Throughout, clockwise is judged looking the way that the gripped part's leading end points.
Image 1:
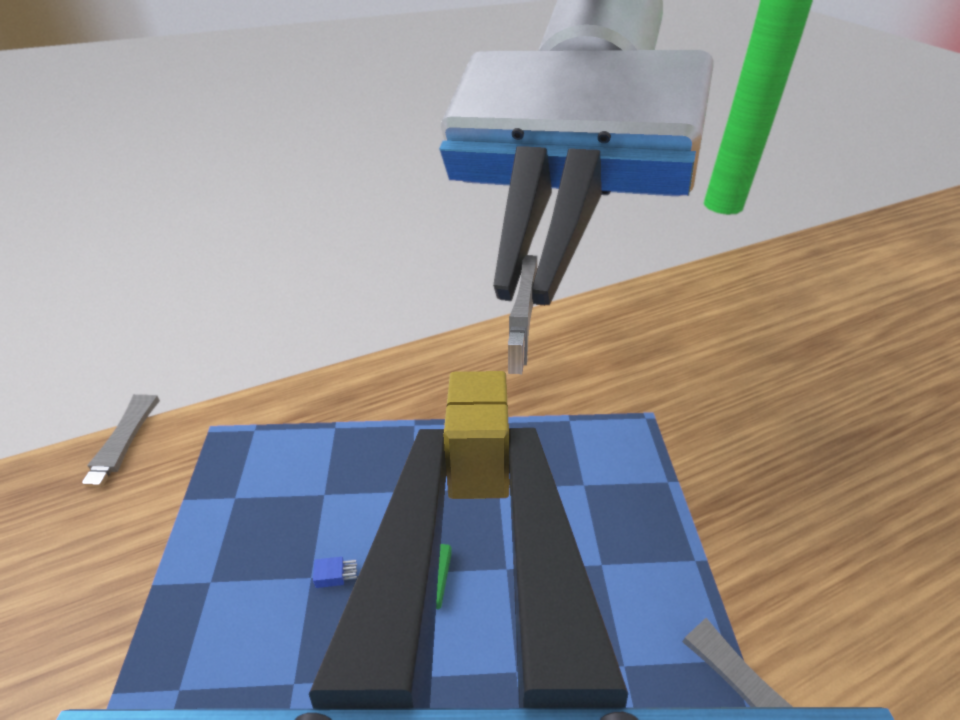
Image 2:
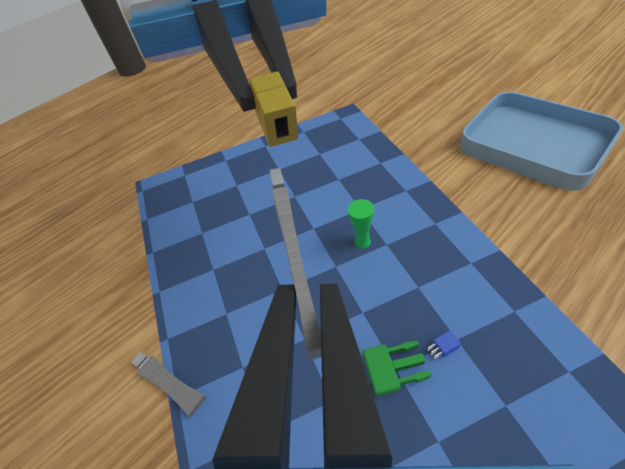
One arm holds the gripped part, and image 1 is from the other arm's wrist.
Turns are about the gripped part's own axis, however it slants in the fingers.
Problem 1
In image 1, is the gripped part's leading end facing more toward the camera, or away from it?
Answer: Toward
